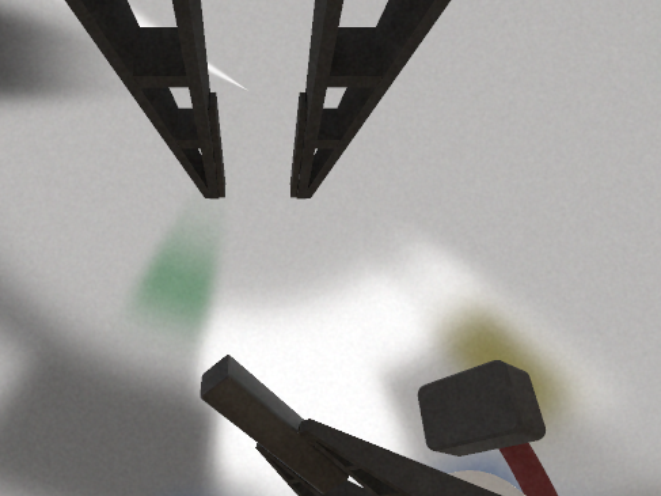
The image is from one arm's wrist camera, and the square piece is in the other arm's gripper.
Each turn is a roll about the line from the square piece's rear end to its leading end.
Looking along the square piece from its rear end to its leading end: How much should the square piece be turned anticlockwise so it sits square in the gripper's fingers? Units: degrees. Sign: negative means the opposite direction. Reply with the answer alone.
27.7
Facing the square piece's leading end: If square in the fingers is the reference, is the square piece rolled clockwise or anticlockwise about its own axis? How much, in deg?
anticlockwise, 27.7°
